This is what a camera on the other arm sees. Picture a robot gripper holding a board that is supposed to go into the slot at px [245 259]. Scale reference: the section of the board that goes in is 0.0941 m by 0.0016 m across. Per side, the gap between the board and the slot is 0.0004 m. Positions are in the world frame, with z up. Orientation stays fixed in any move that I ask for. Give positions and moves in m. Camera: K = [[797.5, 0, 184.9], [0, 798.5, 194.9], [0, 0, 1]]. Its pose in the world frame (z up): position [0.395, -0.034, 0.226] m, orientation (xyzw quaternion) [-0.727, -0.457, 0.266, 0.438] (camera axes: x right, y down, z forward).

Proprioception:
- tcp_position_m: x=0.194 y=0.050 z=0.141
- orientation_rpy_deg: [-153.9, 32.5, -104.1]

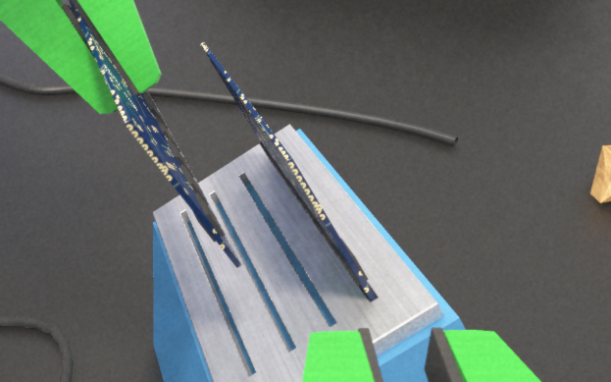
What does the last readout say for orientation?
[-153.9, 32.5, -104.1]
